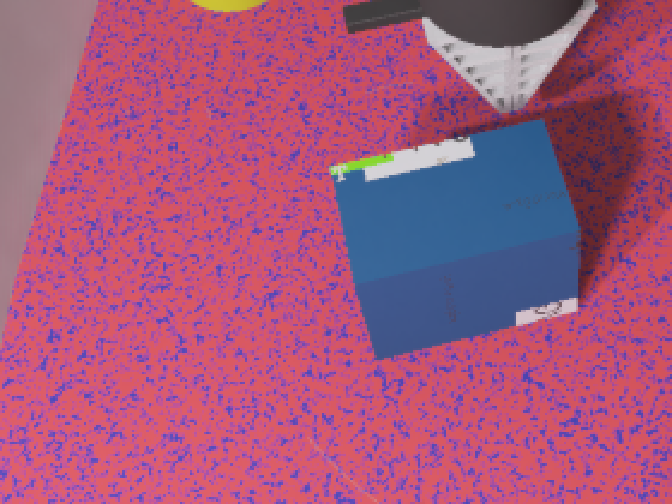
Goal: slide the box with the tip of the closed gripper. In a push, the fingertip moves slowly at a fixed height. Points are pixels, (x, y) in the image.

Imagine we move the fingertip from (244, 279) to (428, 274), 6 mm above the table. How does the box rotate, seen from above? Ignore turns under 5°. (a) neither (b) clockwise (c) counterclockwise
a
